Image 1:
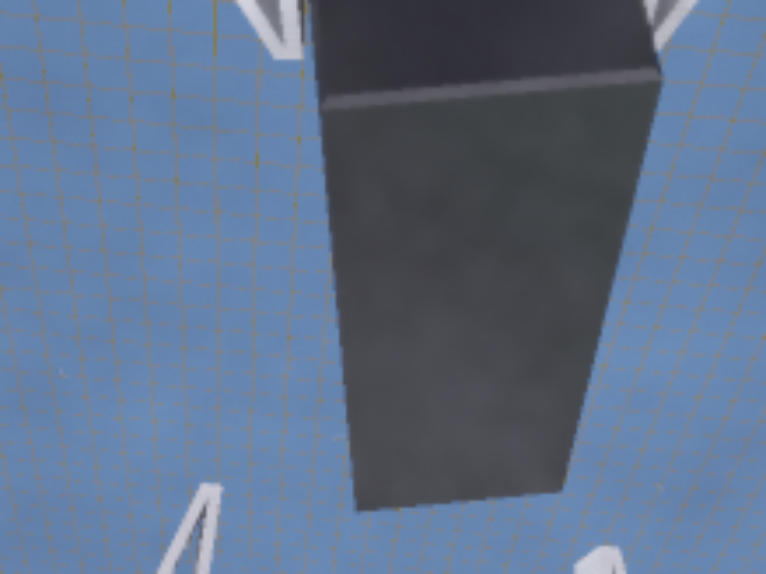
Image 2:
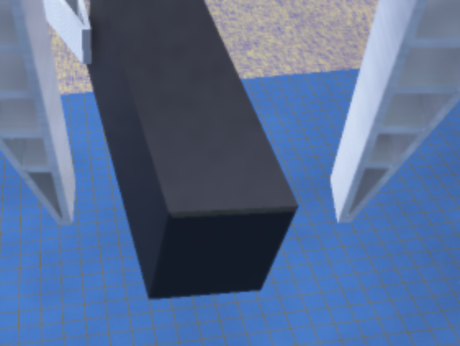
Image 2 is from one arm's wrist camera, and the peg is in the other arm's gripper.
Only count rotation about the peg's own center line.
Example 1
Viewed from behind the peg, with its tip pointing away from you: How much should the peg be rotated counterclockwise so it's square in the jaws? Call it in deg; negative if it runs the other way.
-5.4
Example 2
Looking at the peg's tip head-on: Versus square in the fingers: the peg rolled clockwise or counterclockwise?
Clockwise
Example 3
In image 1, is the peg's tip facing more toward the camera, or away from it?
Away
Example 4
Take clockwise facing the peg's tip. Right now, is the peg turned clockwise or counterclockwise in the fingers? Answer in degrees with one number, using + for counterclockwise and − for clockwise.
-5.4
